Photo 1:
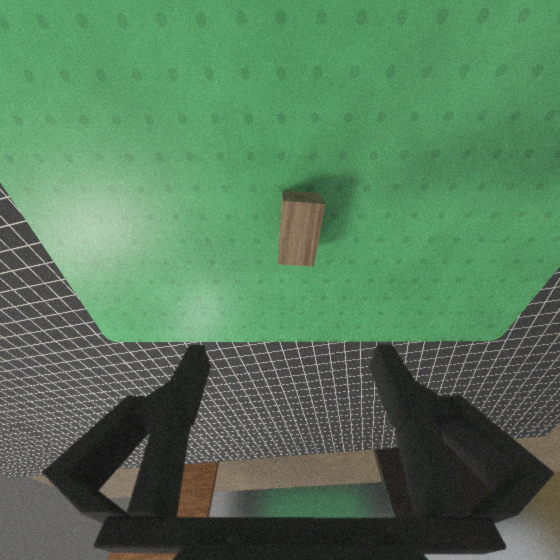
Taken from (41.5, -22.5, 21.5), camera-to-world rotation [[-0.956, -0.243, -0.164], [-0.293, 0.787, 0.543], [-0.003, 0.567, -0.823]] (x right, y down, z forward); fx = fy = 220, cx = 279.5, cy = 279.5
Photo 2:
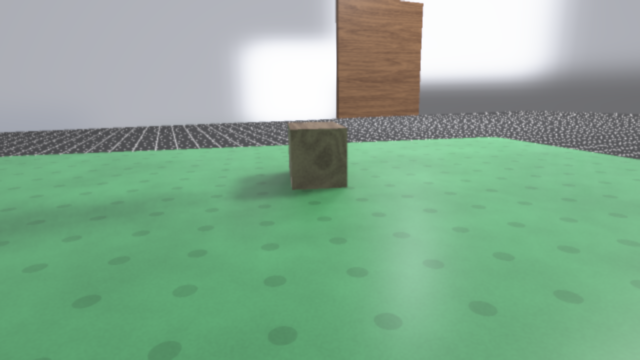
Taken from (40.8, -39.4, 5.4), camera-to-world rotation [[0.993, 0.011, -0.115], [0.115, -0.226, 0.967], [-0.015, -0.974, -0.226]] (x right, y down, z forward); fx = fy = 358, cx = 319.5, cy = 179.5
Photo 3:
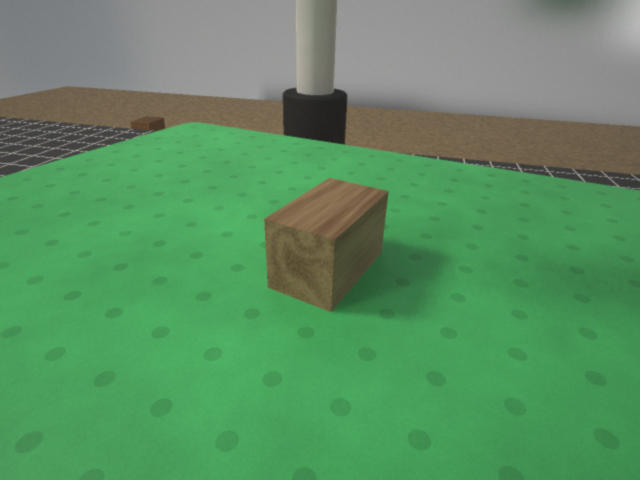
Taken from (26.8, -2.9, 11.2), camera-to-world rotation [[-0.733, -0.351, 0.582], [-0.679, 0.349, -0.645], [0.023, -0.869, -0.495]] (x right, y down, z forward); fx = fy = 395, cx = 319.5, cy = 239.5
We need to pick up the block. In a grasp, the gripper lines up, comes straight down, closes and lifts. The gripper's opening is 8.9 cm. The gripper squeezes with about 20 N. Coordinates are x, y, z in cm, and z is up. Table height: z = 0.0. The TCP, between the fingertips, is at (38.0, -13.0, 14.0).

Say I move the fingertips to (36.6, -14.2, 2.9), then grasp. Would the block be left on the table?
No.

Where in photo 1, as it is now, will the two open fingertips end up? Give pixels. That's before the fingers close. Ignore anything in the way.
(257, 250) and (352, 249)

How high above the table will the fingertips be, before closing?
2.9 cm
